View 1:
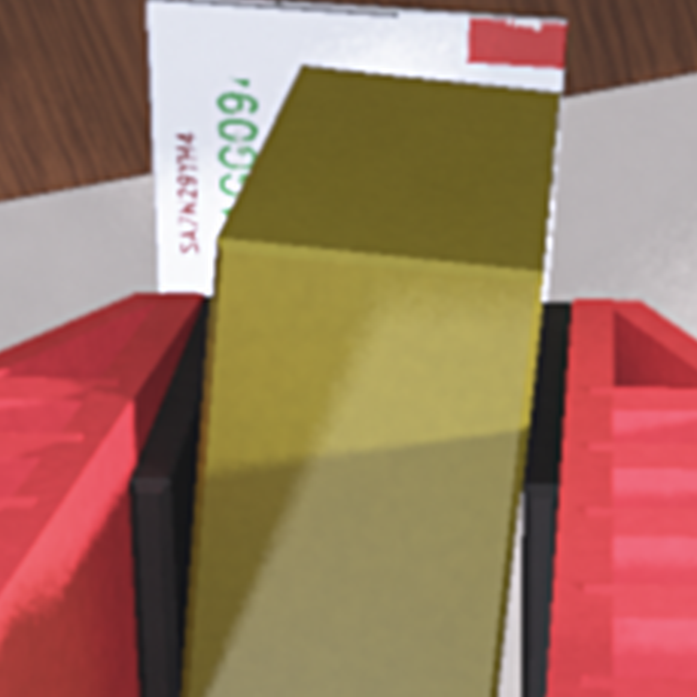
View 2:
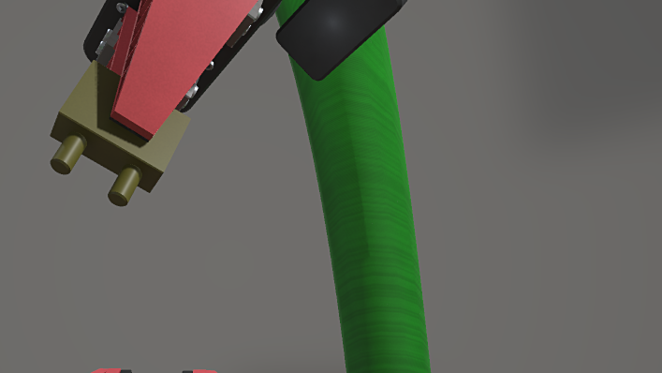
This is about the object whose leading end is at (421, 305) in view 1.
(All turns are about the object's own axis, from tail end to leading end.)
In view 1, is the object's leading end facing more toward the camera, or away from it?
away

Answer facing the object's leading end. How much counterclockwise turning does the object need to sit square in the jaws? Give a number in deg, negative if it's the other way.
-5

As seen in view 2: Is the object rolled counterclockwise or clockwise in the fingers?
counterclockwise
